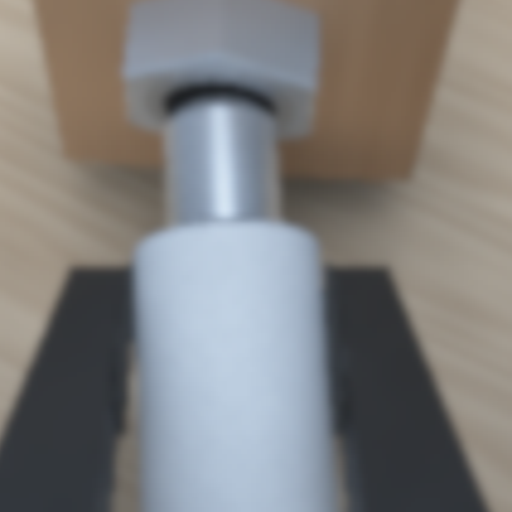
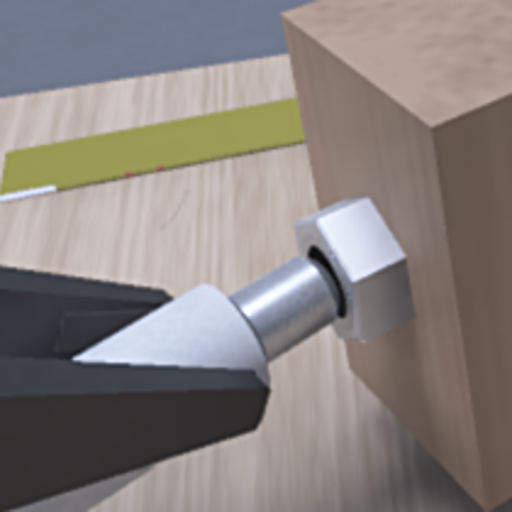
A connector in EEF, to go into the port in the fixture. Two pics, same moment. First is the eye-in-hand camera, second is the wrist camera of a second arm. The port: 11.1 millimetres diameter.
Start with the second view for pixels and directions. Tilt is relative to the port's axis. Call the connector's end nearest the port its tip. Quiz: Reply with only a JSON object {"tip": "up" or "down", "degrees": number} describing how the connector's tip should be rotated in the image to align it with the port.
{"tip": "down", "degrees": 6.4}
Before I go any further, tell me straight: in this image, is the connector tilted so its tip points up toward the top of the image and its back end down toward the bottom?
Yes
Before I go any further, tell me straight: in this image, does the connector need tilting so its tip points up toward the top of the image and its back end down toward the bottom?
No
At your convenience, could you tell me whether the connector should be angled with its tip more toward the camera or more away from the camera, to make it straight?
Toward
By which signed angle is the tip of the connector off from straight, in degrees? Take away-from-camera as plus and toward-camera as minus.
+3.6°
